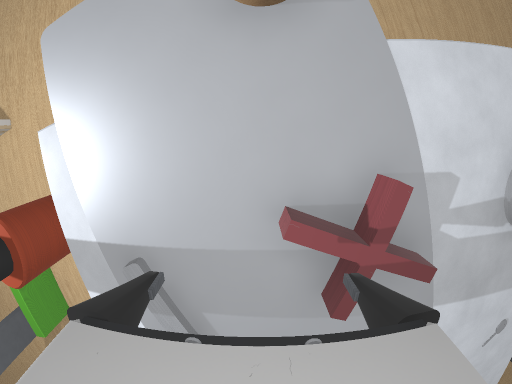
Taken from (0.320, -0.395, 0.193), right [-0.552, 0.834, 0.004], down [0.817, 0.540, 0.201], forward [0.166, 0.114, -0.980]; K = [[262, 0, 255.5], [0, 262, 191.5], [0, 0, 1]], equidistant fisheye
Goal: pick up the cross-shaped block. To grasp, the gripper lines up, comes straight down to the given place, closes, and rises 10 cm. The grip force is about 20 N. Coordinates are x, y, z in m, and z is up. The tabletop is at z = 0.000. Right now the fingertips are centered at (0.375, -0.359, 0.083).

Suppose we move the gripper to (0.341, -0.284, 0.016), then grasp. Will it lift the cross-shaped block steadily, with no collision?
Yes.
